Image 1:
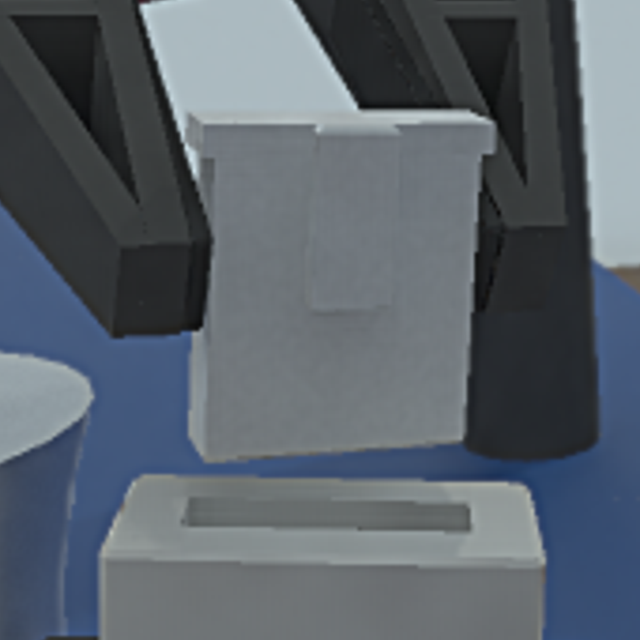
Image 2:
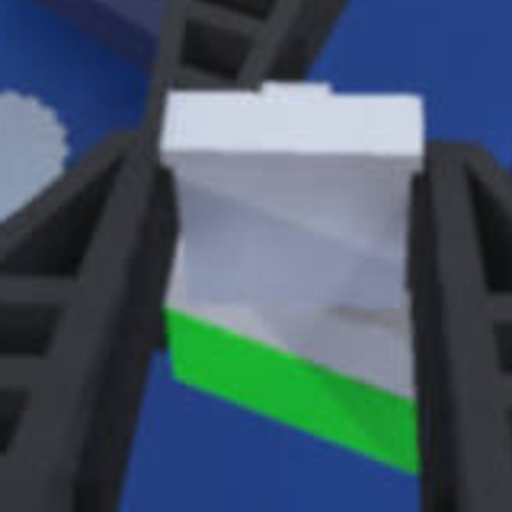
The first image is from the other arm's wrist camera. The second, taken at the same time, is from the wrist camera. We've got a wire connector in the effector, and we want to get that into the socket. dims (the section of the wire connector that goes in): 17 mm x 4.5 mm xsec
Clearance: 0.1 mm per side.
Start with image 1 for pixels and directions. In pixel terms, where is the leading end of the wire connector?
(327, 442)

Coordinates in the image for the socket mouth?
(327, 514)

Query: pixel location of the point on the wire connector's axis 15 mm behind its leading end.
(337, 213)

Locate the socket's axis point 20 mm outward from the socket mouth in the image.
(335, 187)

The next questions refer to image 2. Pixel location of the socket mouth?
(320, 232)

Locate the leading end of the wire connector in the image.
(297, 282)

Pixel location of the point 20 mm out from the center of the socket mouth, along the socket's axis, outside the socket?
(322, 91)

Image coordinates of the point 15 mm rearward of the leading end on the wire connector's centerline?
(294, 172)

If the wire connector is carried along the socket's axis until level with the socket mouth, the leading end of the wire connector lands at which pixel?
(297, 297)

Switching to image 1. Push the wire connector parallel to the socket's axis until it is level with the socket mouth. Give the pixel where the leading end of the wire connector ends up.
(326, 478)

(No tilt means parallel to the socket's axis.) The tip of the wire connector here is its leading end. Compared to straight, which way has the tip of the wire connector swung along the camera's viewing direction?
Away from the camera

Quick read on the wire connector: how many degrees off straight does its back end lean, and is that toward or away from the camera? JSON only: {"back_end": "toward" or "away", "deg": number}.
{"back_end": "toward", "deg": 1.6}

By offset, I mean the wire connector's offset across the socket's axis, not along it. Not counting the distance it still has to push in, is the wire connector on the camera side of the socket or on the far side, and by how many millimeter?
On the far side, 6.1 mm.

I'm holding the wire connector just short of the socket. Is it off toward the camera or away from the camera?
It's off away from the camera.

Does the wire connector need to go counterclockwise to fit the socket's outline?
No

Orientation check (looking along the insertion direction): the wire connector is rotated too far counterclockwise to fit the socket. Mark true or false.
True

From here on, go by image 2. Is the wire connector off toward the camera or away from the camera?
toward the camera

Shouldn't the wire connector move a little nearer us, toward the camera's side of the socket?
No

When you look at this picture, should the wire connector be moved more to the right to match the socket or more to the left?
right
